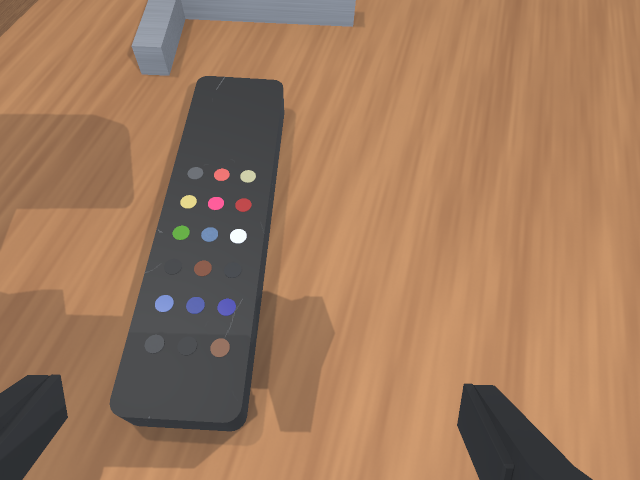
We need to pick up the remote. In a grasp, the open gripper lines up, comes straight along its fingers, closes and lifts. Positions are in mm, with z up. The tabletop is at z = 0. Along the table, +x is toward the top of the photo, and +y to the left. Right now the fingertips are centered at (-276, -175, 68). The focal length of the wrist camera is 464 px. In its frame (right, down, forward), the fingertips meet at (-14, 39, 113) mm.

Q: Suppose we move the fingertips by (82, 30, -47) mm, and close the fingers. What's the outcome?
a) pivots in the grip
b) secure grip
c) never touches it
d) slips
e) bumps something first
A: b

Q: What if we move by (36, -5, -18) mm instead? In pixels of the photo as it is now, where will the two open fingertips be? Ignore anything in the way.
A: (137, 289) and (439, 297)

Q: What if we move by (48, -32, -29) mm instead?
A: (232, 274) and (504, 282)

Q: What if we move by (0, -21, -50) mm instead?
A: (193, 429) and (477, 435)

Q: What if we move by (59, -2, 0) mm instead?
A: (126, 197) and (436, 206)
